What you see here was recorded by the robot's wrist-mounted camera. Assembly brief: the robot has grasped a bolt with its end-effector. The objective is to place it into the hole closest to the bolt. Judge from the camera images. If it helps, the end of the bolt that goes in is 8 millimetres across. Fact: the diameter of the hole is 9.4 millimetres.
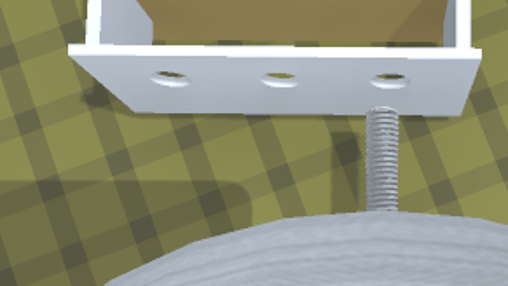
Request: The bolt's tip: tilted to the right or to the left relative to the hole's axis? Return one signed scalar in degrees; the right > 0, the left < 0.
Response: -1
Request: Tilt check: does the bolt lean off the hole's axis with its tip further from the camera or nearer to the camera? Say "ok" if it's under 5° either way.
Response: ok
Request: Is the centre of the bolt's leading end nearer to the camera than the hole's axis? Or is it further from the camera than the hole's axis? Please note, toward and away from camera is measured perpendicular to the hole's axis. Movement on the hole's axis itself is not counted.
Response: further
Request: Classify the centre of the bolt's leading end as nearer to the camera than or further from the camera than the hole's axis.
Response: further
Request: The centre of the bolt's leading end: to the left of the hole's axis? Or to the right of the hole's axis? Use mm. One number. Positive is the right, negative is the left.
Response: -1.8
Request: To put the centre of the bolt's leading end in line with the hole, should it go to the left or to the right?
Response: right
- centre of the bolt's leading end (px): [382, 111]
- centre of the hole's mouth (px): [390, 81]
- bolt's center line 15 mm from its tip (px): [382, 173]
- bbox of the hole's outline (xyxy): [370, 74, 410, 88]
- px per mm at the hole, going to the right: 4.3
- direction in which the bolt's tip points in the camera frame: [0.00, -0.99, 0.10]
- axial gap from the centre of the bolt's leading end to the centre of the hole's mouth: 6.1 mm
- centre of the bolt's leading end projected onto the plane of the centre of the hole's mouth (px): [382, 86]
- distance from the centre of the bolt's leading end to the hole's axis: 3.9 mm
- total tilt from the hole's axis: 1°
